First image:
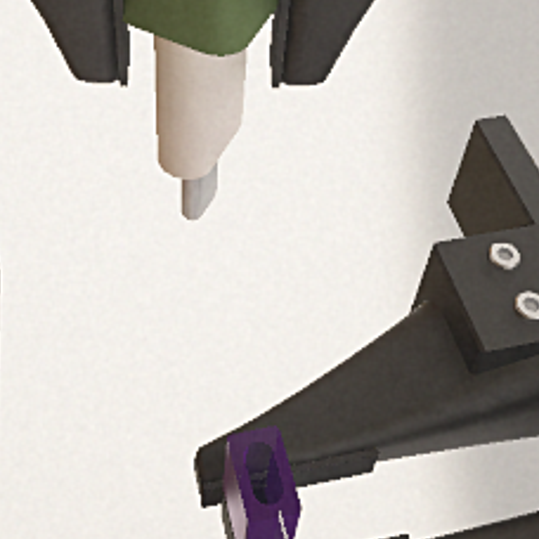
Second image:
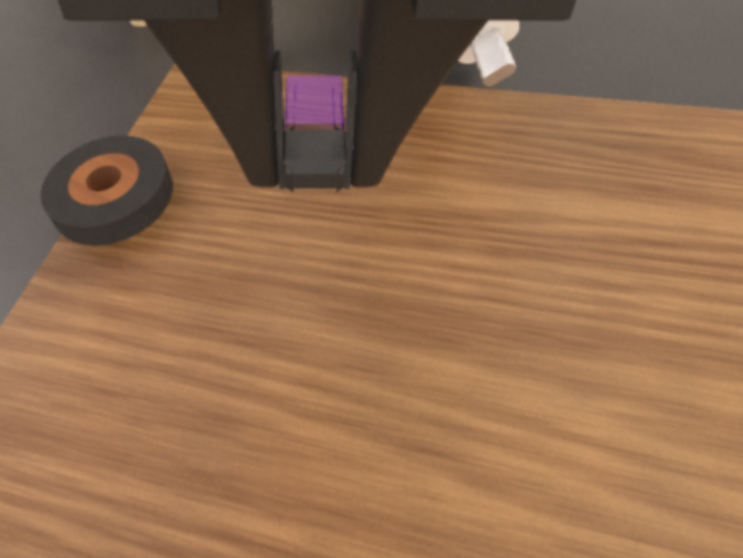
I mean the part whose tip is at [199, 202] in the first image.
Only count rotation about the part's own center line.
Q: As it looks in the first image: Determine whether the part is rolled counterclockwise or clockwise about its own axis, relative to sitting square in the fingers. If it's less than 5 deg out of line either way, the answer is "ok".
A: Clockwise
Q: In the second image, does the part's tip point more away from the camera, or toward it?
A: Toward
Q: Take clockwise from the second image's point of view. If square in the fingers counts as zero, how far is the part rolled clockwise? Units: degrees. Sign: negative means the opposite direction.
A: -28
